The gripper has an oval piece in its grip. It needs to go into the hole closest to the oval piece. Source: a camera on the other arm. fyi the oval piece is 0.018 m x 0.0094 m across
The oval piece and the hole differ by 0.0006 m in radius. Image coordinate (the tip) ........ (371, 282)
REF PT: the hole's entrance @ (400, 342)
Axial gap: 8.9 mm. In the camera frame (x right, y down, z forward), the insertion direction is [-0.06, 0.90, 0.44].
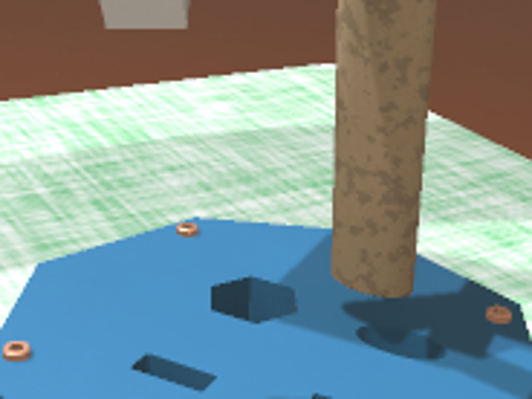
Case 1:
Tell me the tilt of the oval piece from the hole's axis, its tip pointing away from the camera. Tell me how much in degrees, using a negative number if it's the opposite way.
9
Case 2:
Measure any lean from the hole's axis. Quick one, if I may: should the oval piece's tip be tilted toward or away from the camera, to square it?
Toward
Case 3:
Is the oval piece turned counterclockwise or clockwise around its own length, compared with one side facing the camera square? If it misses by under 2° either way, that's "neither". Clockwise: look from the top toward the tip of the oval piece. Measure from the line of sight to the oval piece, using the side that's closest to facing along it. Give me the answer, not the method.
clockwise
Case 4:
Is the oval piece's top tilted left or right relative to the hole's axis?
left
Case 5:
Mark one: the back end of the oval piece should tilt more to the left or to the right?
right
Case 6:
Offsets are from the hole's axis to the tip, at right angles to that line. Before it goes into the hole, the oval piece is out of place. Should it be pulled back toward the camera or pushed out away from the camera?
Pulled back
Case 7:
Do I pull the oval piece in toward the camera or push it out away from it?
Pull it in toward the camera, 7 mm.
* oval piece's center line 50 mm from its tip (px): (383, 59)
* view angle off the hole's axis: 60°
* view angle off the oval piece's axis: 53°
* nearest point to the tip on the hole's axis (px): (406, 304)
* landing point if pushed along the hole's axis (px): (367, 319)
